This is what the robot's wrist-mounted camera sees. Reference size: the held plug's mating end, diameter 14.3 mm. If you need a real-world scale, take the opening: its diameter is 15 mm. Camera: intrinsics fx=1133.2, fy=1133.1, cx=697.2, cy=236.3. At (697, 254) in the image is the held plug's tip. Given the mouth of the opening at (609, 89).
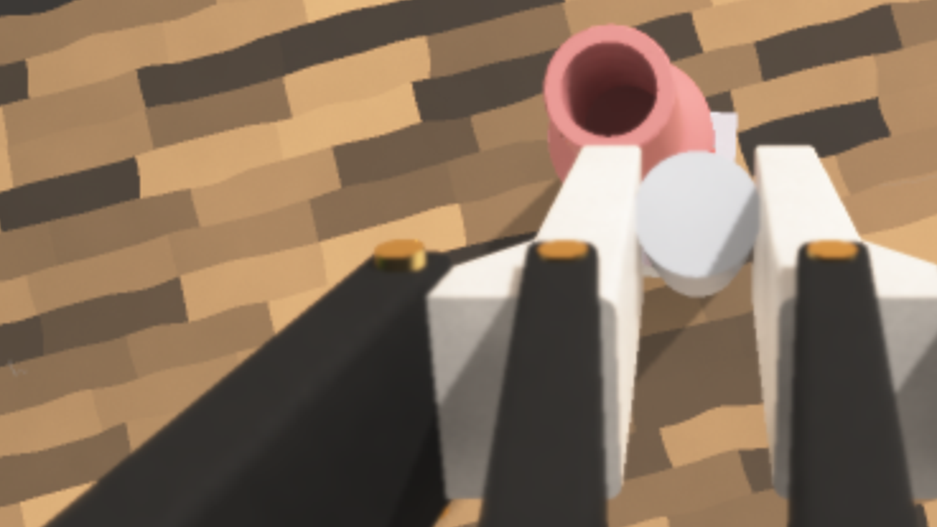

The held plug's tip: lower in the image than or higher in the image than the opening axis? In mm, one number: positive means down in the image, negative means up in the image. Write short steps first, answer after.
Bottom at (697, 254), opening at (609, 89)
Gap along the axis ≈ 9.1 mm
Pushed straight in, it lands at (699, 258)
Its miss has a component of 170.2 px down in the image
Scale that way ≈ 6.45 px/mm
Offset = 170.2 / 6.45 = 26.4 mm
=> 26.4
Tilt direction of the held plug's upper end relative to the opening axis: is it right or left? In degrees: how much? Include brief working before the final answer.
Bottom at (697, 254)
20 mm back along its center line: (697, 228)
If it were straight, that would be at (693, 241)
The difference has a component of 4.1 px right
At about 7.89 px/mm, that's 4.1 / 7.89 = 0.5 mm
Its upper end leans asin(0.5 / 20) = 1° that way, so its bottom points left
=> right, 1°
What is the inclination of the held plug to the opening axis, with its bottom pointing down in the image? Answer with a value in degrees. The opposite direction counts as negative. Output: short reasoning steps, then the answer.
Bottom at (697, 254)
20 mm back along its center line: (697, 228)
If it were straight, that would be at (693, 241)
The difference has a component of 12.5 px up in the image
At about 7.85 px/mm, that's 12.5 / 7.85 = 1.6 mm
Its upper end leans asin(1.6 / 20) = 5° that way, so its bottom points down in the image
=> 5
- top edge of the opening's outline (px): (609, 41)
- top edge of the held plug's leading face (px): (697, 211)
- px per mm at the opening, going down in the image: 6.3
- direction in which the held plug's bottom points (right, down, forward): [0.00, 0.18, 0.98]
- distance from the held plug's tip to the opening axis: 29.9 mm
